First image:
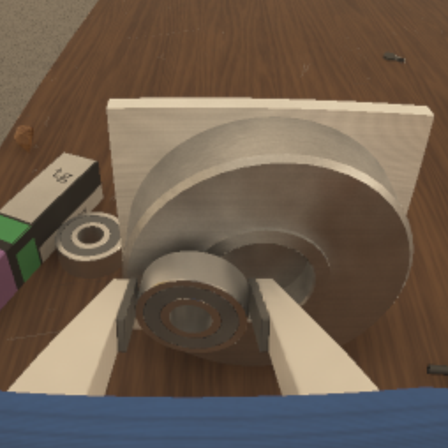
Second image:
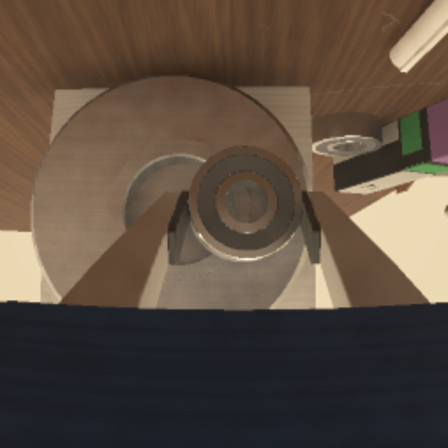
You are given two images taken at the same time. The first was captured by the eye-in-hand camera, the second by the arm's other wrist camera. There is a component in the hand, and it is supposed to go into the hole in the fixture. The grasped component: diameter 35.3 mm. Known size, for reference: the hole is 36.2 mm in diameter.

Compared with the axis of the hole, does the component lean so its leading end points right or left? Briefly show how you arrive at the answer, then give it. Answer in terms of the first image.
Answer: Leading end at (195, 290)
10 mm back along its center line: (191, 314)
If it were straight, that would be at (195, 314)
The difference has a component of 3.9 px left
At about 3.21 px/mm, that's 3.9 / 3.21 = 1.2 mm
Its tail end leans asin(1.2 / 10) = 7° that way, so its leading end points right
Answer: Right
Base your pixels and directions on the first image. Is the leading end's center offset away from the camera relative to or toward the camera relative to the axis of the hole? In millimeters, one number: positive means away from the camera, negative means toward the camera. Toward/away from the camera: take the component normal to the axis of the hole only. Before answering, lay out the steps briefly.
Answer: Leading end at (195, 290), hole at (259, 285)
Gap along the axis ≈ 2.3 mm
Pushed straight in, it lands at (195, 285)
Its miss has a component of 4.0 px toward the camera
Scale that way ≈ 2.1 px/mm
Offset = 4.0 / 2.1 = 1.9 mm
Answer: -1.9
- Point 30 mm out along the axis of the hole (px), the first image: (268, 360)
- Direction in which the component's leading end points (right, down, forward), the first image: [0.11, -0.66, 0.74]
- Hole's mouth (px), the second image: (178, 208)
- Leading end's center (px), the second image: (241, 207)
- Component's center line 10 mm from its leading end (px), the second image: (245, 202)
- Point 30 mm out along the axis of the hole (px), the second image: (165, 192)
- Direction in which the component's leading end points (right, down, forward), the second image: [-0.13, 0.27, 0.96]
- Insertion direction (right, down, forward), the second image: [-0.01, 0.26, 0.97]
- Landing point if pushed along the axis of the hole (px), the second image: (241, 209)
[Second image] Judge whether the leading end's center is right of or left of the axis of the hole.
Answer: Right
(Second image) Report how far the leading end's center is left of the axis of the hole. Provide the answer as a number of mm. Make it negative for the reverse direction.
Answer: -21.1
